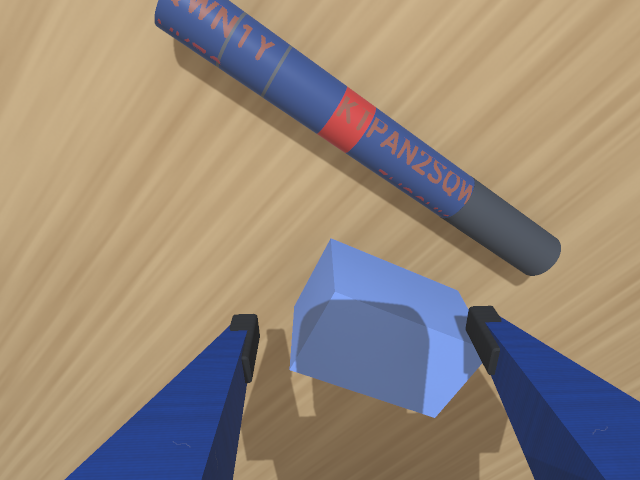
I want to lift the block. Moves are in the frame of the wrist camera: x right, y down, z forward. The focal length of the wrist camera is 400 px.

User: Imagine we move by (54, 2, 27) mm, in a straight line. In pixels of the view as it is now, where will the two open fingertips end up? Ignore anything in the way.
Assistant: (418, 314) and (588, 309)

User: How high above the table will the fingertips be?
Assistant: 13 mm

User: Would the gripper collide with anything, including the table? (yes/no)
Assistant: yes

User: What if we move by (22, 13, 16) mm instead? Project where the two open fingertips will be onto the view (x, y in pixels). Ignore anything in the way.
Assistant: (331, 352) and (513, 346)

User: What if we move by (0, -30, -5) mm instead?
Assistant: (256, 225) and (473, 218)
